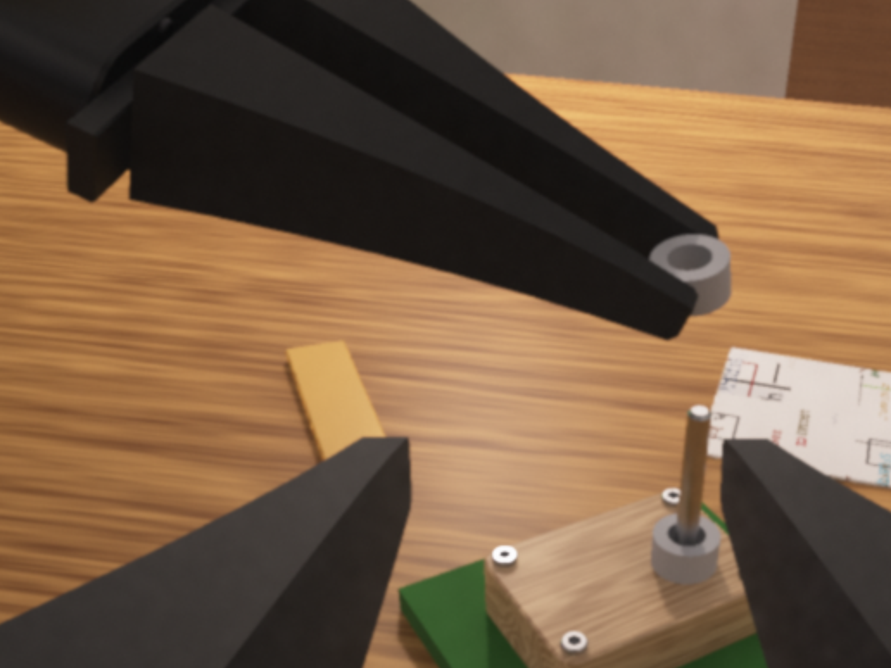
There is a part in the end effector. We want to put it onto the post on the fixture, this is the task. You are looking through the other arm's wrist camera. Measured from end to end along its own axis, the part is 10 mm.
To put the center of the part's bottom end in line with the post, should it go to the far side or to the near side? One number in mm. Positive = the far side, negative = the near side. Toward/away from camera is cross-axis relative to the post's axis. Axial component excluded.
-1.1

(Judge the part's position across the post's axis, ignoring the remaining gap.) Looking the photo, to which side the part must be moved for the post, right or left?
Right

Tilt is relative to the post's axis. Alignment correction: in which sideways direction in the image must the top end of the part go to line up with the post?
Right

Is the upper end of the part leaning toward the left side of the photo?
Yes

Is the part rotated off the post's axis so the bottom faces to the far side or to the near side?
Far side

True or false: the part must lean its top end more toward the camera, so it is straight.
False

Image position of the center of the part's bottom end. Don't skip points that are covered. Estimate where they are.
(692, 293)

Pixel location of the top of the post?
(699, 410)

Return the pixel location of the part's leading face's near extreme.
(690, 317)

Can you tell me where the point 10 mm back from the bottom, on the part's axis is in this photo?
(689, 258)

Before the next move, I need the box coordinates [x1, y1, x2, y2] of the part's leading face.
[653, 270, 731, 317]

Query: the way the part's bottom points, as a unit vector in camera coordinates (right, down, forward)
[0.09, 0.71, 0.70]

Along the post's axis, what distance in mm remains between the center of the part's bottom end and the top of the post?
31.8 mm

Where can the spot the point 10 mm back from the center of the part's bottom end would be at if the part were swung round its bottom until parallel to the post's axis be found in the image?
(696, 255)

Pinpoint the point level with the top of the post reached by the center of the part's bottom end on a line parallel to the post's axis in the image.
(681, 406)
